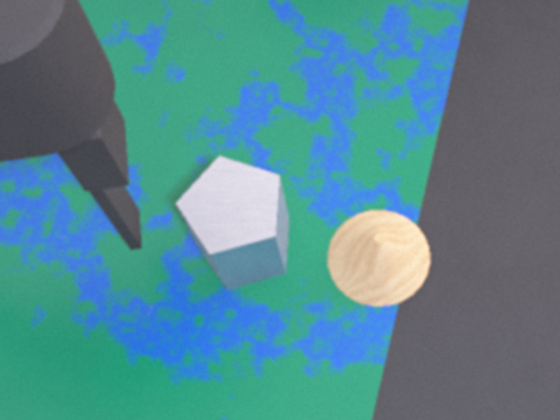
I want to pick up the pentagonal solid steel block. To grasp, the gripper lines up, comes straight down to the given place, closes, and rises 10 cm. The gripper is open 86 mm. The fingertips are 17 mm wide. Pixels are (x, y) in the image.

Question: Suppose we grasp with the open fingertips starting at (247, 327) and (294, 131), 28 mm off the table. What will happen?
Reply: It's held firmly, and lifts cleanly.
